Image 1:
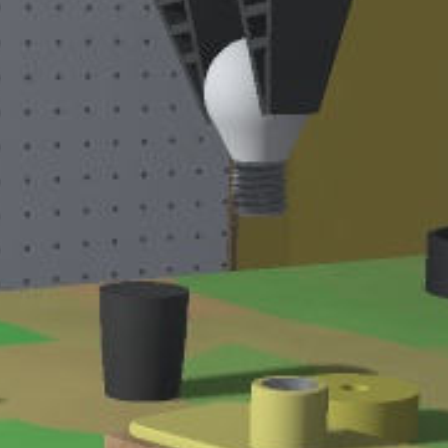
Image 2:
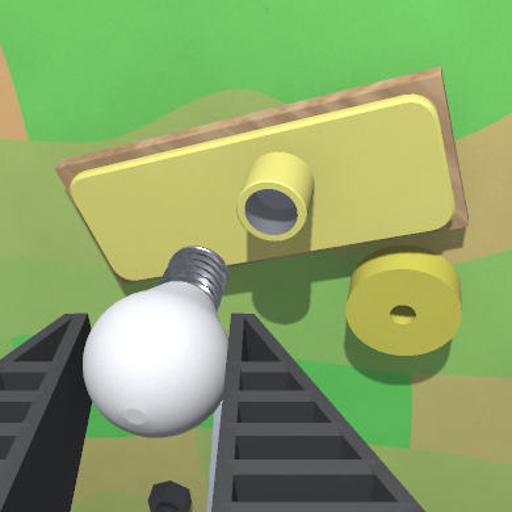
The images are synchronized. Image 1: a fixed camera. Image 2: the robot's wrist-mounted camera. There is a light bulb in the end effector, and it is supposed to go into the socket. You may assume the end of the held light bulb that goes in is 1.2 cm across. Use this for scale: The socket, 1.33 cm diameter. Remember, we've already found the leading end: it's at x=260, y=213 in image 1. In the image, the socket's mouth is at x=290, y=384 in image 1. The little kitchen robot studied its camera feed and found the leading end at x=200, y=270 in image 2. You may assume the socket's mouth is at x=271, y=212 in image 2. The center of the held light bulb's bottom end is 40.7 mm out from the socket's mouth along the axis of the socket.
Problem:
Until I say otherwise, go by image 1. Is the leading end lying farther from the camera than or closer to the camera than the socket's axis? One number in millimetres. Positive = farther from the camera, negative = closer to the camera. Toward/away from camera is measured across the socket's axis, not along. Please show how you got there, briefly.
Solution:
Image 1: leading end at x=260, y=213, socket at x=290, y=384
Image 2: leading end at x=200, y=270, socket at x=271, y=212
Let g be the gap along the axis, d the offset away from image 1's camera, and s the offset to the right in image 1
s ≈ -7.8 mm
In image 1 it looks 37.2 mm out along the axis: 0.98 g + 0.22 d = 37.2
In image 2 it looks -9.4 mm across the axis (right is positive): 0.98 d - 0.2 s = -9.4
Solving: g = 40.5 mm, d = -11.2 mm
Answer: -11.2
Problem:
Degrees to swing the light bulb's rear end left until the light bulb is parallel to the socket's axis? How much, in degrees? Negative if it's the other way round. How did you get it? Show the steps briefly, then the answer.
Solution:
Leading end at x=260, y=213
20 mm back along its center line: x=259, y=121
If it were straight, that would be at x=263, y=121
The difference has a component of 3.5 px left
At about 4.62 px/mm, that's 3.5 / 4.62 = 0.8 mm
Its rear end leans asin(0.8 / 20) = 2° that way, so its leading end points right
Answer: -2
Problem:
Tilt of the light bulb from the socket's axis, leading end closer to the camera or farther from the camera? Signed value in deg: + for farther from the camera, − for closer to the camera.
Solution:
+1
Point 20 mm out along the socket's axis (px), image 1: x=292, y=297
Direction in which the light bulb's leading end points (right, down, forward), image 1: [-0.01, 0.97, 0.24]
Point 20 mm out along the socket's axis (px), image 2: x=254, y=260
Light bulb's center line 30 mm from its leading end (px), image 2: x=152, y=378
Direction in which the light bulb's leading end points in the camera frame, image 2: [0.17, -0.62, 0.77]
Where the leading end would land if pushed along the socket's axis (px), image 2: x=244, y=166
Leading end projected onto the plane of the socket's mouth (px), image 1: x=255, y=394
